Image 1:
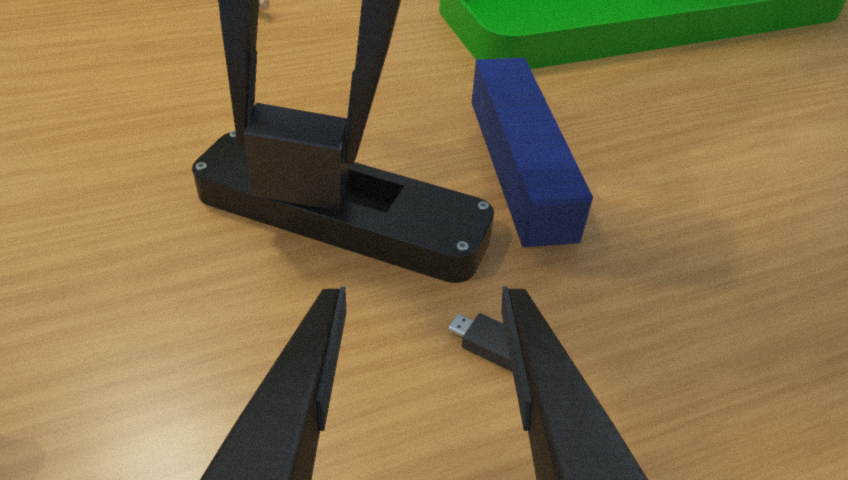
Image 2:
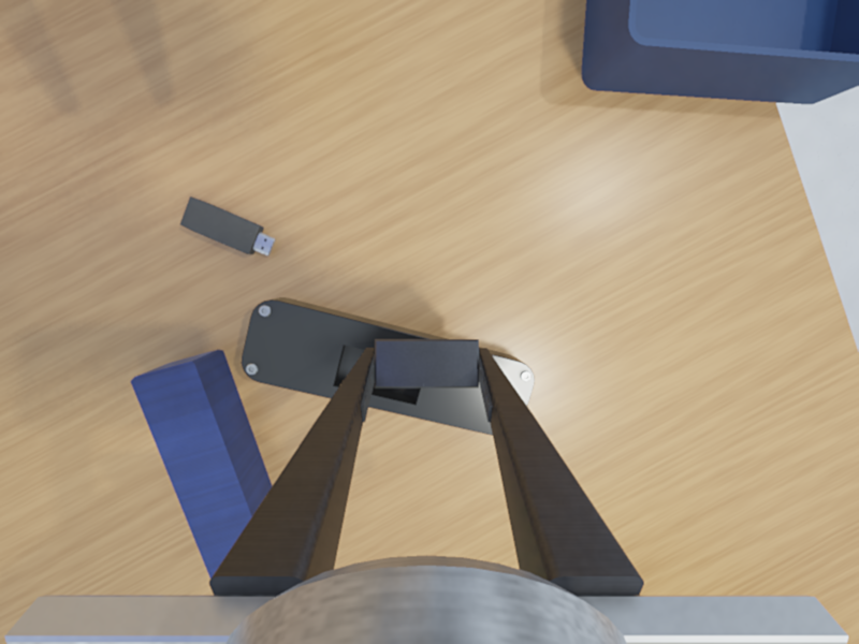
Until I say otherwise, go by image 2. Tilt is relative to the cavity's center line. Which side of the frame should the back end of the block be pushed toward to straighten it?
Right
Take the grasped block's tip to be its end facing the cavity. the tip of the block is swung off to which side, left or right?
right
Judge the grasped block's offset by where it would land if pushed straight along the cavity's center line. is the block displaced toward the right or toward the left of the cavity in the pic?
toward the right
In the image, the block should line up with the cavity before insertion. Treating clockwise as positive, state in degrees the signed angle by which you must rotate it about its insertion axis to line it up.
+15°
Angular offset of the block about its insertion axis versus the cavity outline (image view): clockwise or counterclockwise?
counterclockwise
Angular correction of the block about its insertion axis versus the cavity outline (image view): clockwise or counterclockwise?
clockwise
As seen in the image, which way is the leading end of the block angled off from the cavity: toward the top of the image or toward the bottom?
bottom
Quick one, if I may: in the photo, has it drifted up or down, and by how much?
Up, 8.2 mm
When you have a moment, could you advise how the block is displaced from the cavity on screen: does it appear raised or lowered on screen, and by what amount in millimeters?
Raised, 8.2 mm
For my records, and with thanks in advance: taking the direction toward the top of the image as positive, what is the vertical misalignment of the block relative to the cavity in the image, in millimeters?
+8.2 mm
